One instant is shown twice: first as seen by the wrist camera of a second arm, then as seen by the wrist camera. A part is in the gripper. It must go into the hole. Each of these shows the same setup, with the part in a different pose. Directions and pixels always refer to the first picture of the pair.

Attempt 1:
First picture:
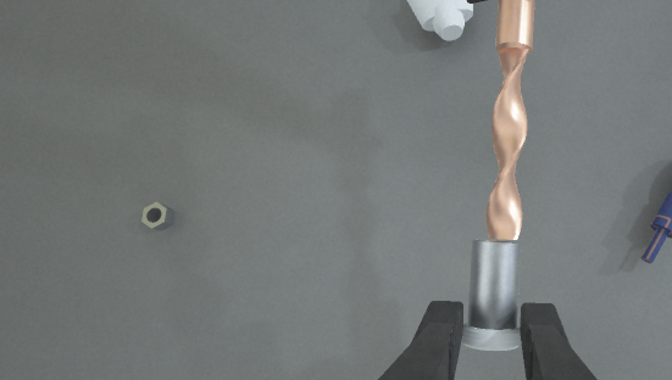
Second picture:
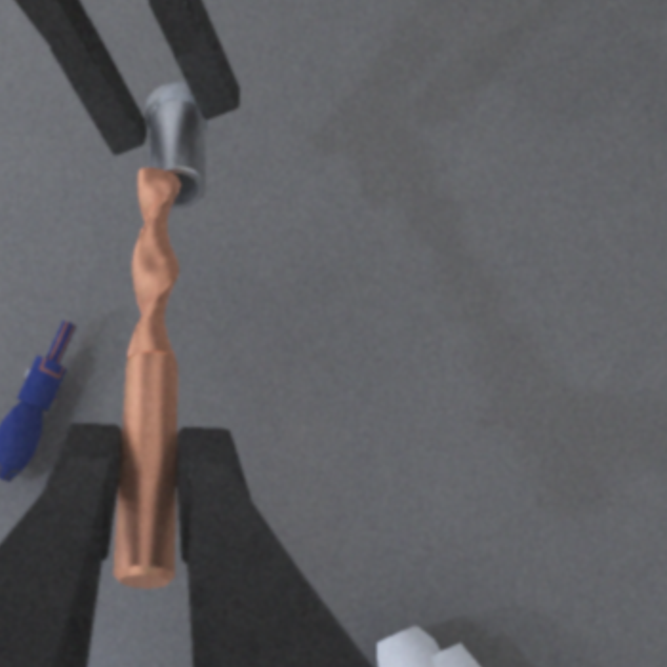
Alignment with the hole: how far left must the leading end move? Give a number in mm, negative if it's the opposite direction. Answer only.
1.6
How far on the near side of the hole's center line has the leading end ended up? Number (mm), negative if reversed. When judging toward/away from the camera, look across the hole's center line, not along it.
5.7
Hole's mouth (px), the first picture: (496, 240)
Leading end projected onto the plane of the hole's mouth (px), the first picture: (502, 241)

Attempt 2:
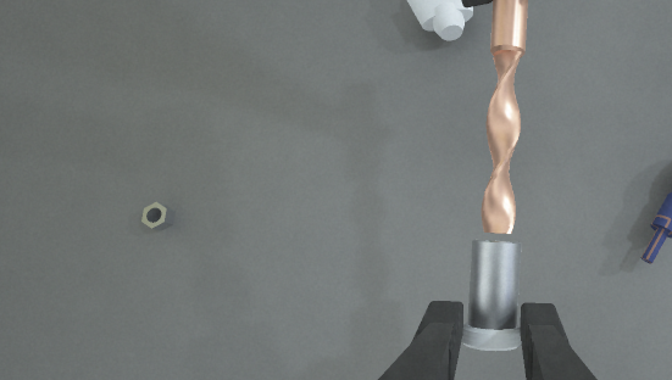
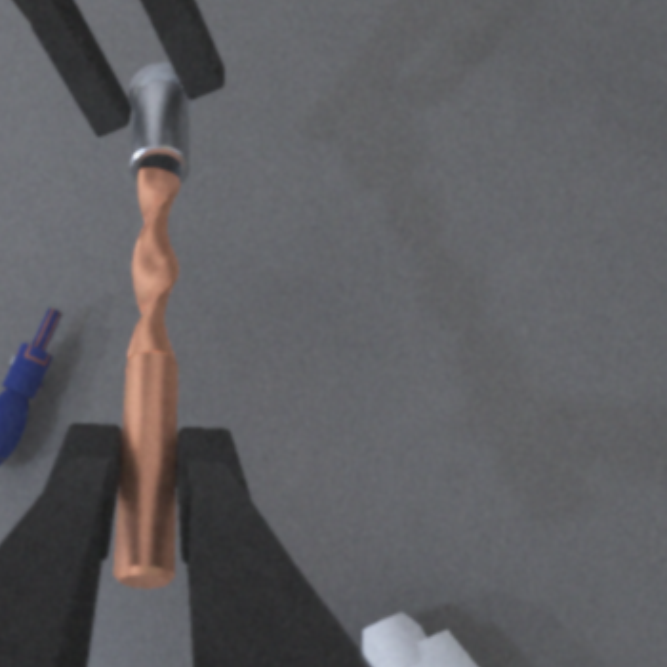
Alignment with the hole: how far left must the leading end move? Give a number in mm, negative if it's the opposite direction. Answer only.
0.0
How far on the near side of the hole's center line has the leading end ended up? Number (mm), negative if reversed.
0.0
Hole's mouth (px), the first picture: (496, 240)
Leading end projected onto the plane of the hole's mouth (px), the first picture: (496, 240)

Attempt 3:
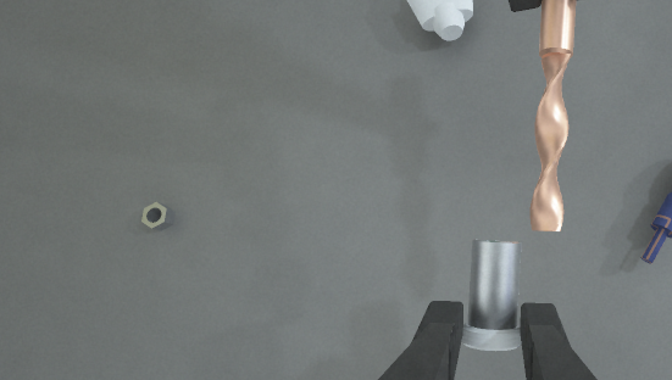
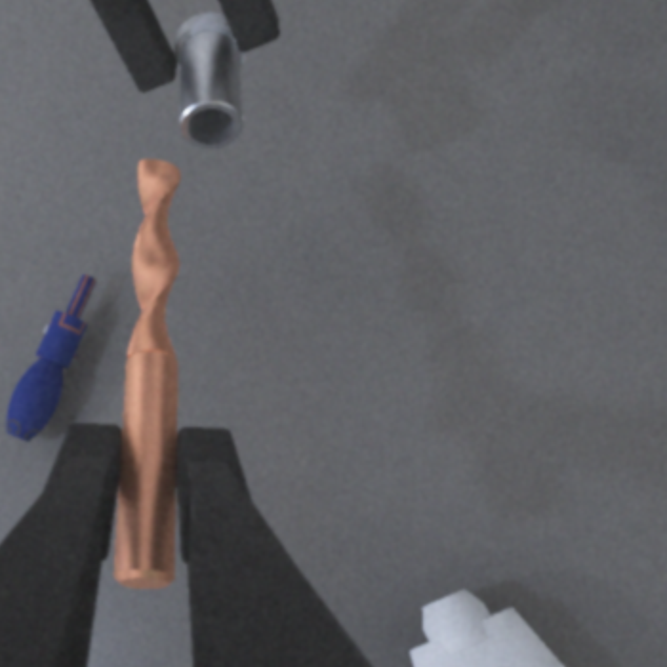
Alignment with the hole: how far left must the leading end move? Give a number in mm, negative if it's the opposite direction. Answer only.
13.3
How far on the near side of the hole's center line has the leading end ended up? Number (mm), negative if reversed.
-3.8
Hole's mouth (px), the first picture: (496, 240)
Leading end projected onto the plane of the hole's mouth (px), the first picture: (544, 243)

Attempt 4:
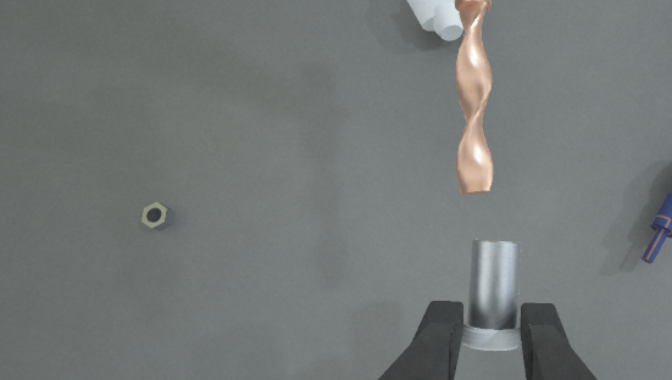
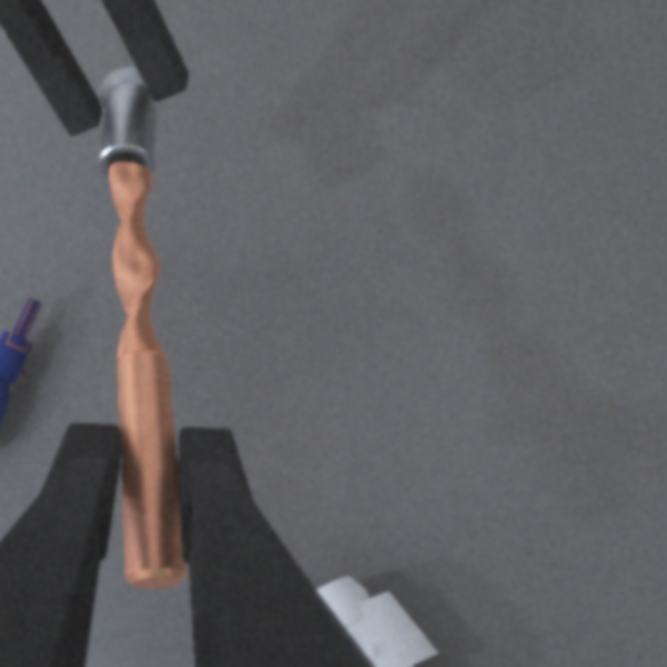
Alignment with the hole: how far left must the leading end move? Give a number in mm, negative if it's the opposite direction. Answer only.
-6.5
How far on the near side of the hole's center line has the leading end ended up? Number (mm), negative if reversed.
8.1
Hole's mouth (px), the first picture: (496, 240)
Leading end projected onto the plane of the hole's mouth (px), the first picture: (472, 239)

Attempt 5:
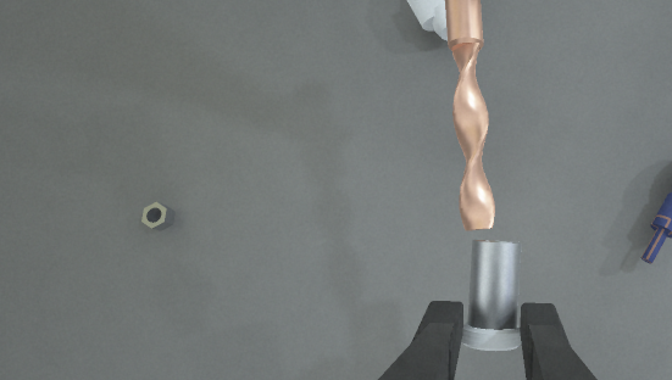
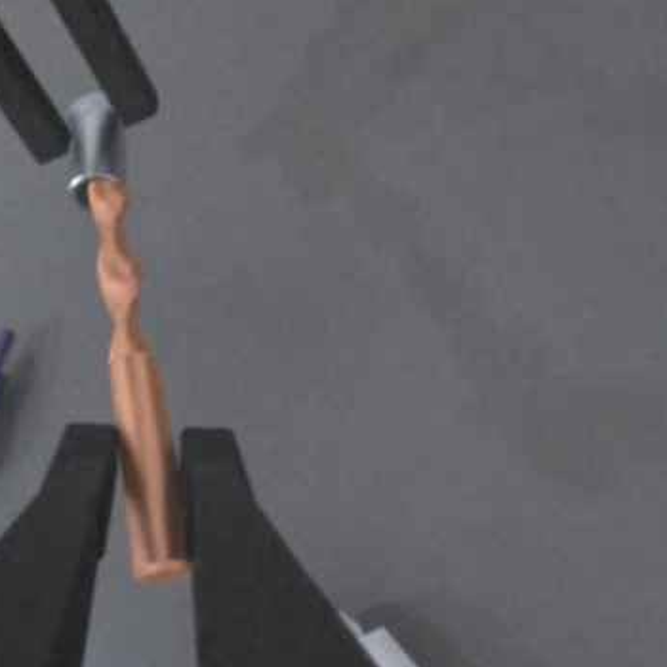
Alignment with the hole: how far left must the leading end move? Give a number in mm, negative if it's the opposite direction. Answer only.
-5.1
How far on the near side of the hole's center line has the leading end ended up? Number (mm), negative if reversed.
3.1
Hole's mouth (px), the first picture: (496, 240)
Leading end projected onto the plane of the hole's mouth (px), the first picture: (478, 239)
